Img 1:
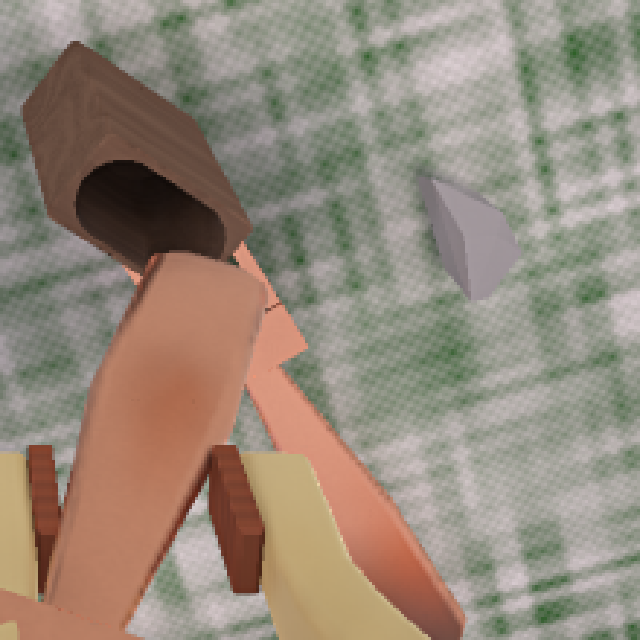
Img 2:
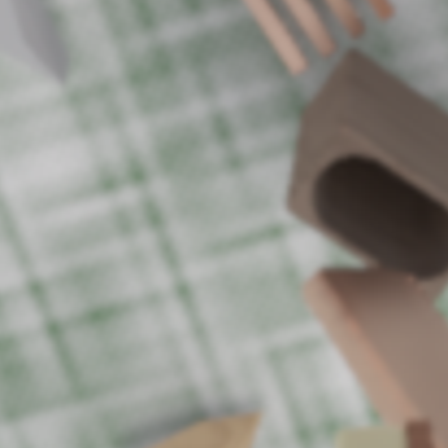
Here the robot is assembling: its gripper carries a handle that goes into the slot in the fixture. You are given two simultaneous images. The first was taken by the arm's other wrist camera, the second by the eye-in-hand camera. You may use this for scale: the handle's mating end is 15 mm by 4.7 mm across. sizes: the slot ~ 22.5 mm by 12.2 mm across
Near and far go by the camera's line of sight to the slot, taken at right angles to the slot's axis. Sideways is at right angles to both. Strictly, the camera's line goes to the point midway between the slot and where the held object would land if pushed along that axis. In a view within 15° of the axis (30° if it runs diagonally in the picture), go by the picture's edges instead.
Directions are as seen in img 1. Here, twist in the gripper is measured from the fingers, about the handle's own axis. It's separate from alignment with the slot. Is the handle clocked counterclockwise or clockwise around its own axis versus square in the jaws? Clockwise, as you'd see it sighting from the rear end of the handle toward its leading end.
Clockwise

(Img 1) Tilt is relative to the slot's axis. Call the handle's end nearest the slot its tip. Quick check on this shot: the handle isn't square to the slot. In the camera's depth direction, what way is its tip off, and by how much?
Away from the camera, 11°

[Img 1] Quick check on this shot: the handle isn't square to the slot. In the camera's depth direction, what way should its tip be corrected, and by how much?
Toward the camera, 11°

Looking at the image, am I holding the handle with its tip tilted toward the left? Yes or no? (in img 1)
No

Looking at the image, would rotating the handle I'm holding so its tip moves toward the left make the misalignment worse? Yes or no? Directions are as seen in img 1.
No

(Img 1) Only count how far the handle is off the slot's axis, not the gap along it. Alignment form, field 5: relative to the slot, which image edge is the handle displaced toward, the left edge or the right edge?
Right edge

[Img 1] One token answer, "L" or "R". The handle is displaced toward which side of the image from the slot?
R

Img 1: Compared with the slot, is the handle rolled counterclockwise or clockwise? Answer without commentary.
Counterclockwise

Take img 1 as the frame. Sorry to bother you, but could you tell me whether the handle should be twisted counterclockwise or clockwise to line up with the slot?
Clockwise
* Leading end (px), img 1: (211, 269)
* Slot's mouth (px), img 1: (150, 221)
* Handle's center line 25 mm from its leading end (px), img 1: (177, 361)
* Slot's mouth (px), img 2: (387, 218)
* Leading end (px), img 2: (349, 275)
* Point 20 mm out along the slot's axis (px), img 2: (387, 281)
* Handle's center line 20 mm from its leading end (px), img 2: (406, 353)
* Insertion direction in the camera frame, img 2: [0.04, -0.31, 0.95]
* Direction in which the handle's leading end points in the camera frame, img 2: [-0.31, -0.33, 0.89]
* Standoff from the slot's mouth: 16 mm
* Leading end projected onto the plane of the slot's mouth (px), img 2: (352, 225)
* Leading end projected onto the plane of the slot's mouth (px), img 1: (186, 213)

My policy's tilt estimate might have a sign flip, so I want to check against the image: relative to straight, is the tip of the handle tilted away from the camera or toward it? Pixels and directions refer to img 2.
The tip is tilted toward the camera.

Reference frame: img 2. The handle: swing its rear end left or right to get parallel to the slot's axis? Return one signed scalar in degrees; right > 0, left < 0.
-20

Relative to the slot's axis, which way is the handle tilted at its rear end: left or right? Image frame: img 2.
Right
